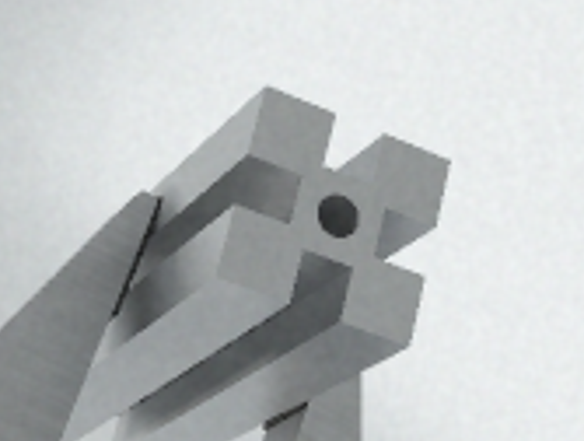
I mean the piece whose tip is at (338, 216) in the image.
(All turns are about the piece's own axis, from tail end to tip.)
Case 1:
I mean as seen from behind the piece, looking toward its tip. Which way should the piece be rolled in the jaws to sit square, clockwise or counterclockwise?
Counterclockwise
